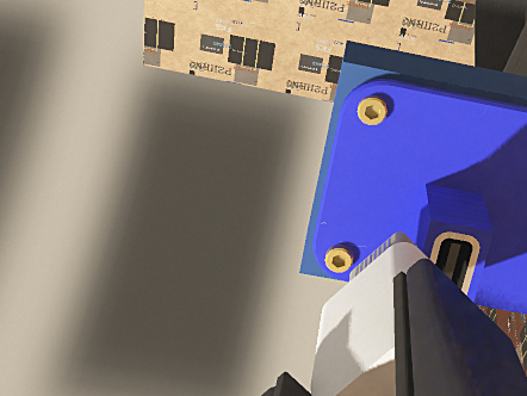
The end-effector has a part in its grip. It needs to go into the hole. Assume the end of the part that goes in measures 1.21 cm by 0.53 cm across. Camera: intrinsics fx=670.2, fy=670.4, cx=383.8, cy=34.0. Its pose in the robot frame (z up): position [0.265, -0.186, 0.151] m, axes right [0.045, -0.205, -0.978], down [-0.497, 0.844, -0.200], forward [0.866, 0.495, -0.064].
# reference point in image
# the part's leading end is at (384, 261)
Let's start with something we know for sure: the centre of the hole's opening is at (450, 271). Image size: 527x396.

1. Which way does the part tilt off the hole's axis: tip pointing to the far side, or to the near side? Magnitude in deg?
far side, 4 deg
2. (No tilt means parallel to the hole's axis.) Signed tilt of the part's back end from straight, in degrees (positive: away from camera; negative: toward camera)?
-4°
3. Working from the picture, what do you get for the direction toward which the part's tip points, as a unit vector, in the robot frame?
[0.94, 0.33, -0.02]
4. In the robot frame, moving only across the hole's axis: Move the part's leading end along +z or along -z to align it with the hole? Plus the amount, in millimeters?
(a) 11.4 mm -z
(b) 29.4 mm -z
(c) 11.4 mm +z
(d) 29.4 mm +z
a
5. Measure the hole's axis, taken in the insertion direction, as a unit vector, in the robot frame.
[0.96, 0.27, 0.00]
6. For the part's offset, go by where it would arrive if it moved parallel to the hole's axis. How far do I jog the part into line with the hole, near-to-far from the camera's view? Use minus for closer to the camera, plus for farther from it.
+3.3 mm
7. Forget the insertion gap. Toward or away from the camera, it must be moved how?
Away from the camera
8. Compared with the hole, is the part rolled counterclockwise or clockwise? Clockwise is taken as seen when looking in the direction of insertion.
clockwise
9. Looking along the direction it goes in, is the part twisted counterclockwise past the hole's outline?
No.
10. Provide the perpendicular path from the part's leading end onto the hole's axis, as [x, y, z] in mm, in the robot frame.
[0.0, -0.1, -11.4]
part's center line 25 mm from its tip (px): (384, 361)
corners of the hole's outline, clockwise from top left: (442, 236), (474, 242), (457, 305), (425, 299)
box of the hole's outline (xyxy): [425, 236, 474, 305]
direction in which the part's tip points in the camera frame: [0.00, -0.19, 0.98]
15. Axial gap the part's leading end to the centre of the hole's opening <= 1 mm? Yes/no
yes
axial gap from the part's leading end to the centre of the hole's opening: 0.5 mm
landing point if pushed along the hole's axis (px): (384, 260)
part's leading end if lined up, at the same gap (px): (450, 273)
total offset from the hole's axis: 11.4 mm
